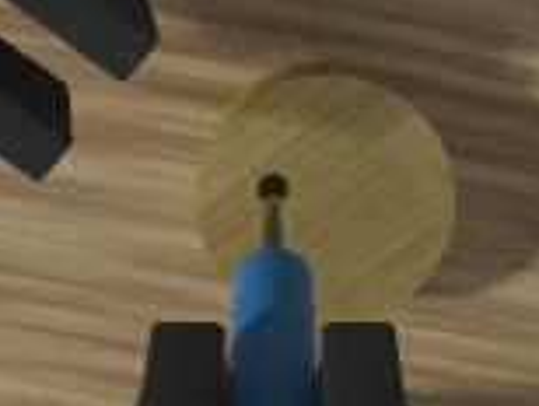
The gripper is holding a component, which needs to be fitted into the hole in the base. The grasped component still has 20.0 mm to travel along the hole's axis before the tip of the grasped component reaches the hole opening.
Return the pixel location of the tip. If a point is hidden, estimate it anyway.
[272, 195]
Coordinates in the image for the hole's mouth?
[272, 188]
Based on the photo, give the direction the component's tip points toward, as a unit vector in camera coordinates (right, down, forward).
[0.00, -0.56, 0.83]
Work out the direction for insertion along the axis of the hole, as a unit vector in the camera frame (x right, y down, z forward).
[0.01, -0.32, 0.95]
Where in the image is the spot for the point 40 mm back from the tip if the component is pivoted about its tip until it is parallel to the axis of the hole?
[271, 281]
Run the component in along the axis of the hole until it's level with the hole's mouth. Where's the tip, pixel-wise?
[273, 166]
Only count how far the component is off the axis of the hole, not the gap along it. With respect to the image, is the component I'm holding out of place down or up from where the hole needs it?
up
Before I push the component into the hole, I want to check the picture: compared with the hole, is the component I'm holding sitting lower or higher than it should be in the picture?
higher
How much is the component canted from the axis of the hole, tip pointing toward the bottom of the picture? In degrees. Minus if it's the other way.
-15
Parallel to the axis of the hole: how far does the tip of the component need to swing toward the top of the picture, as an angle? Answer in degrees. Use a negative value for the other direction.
-15
